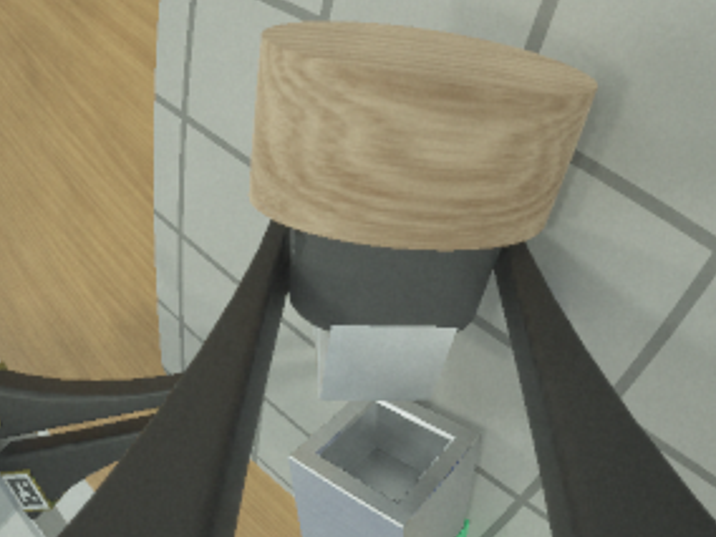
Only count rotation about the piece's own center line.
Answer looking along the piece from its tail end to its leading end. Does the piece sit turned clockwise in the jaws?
No

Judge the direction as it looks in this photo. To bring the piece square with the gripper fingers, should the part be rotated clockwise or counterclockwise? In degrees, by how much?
9° clockwise

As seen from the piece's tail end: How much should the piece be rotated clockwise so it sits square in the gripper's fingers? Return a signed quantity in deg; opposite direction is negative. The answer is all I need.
9

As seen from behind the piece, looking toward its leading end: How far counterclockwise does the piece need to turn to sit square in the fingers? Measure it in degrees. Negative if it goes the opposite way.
-9
